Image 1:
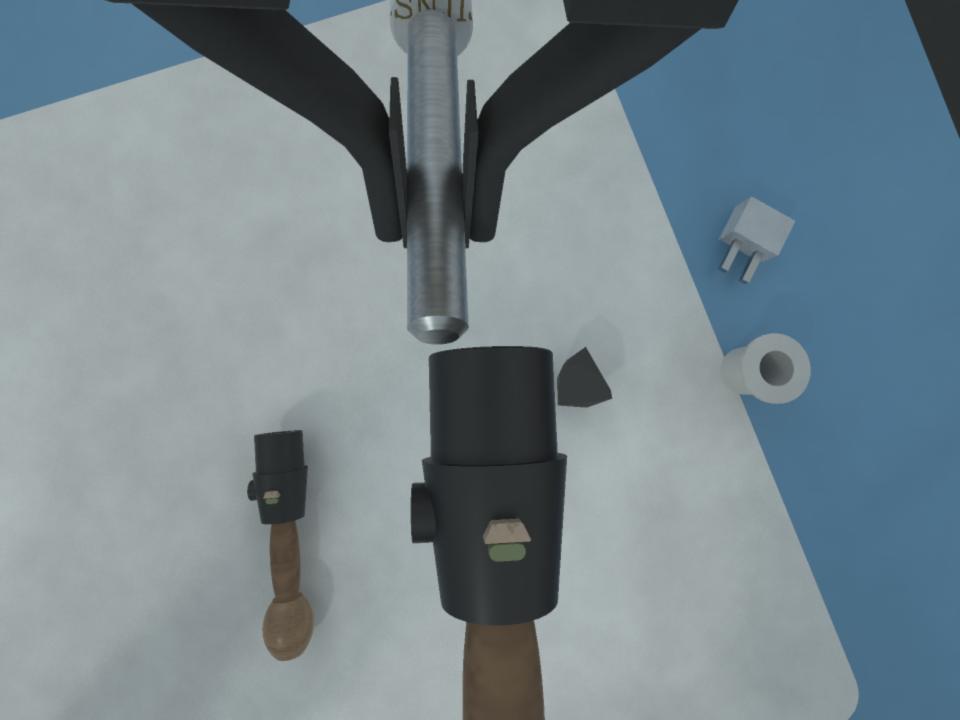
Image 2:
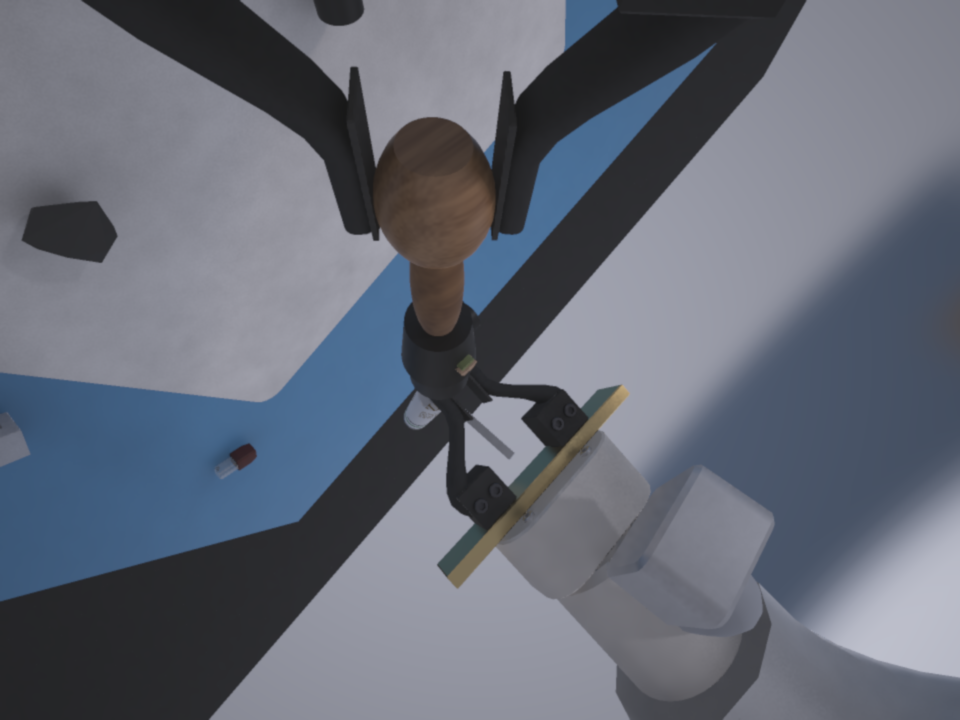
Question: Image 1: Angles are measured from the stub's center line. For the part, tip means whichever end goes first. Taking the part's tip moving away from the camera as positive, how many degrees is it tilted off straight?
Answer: -12°

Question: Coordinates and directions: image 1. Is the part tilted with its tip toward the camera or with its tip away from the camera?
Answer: It's tilted 12° with its tip toward the camera.

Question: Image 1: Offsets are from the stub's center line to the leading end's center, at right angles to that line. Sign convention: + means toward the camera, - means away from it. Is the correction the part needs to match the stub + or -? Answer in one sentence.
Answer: The correction is +.

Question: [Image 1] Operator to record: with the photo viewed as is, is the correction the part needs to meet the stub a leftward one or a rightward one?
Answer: Leftward

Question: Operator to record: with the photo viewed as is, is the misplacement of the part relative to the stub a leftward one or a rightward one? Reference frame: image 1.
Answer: Rightward

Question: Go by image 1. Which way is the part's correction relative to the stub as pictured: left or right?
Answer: Left
